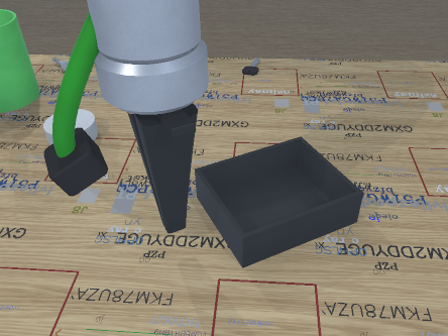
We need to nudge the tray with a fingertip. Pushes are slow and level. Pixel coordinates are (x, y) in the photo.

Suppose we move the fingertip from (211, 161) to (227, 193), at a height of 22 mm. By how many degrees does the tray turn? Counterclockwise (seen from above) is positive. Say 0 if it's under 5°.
21
